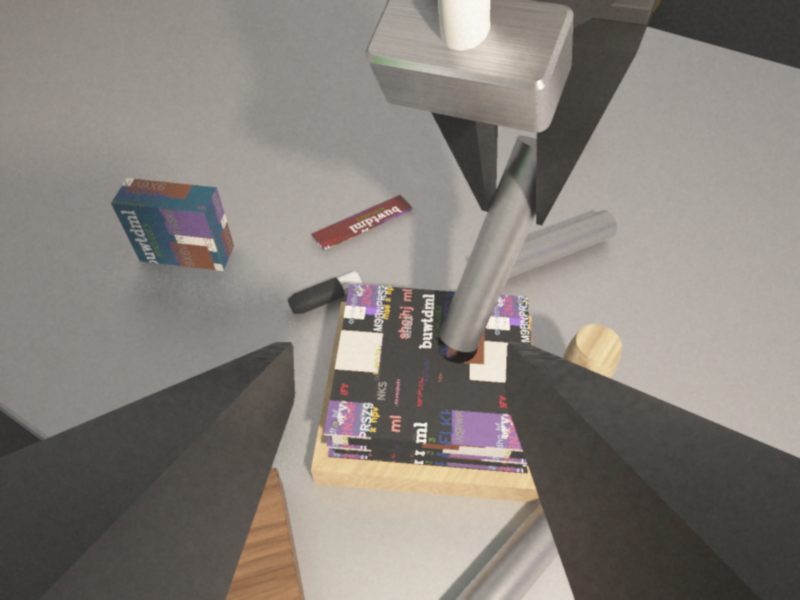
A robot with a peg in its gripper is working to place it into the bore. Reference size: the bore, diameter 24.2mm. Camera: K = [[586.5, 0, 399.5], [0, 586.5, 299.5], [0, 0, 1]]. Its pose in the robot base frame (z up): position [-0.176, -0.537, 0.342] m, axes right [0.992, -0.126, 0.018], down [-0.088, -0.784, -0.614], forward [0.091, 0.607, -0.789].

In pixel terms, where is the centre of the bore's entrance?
(457, 345)

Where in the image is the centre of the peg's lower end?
(458, 339)

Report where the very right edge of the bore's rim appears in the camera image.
(477, 349)

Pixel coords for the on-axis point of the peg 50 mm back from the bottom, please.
(489, 265)

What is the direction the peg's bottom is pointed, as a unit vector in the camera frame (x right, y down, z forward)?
[-0.29, 0.83, 0.48]

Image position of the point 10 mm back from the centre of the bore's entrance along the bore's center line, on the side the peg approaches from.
(458, 336)

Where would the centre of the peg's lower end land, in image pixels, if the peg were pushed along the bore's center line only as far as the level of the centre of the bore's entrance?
(457, 345)

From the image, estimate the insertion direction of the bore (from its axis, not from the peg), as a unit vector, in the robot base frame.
[0.00, 0.00, -1.00]

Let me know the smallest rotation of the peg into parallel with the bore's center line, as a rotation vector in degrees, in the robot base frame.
[19, -19, 0]

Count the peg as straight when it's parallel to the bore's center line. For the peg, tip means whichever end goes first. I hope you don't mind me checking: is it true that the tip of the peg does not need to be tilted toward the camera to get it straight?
Yes

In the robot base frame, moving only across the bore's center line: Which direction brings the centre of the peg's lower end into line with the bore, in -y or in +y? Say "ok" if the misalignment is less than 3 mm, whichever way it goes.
ok
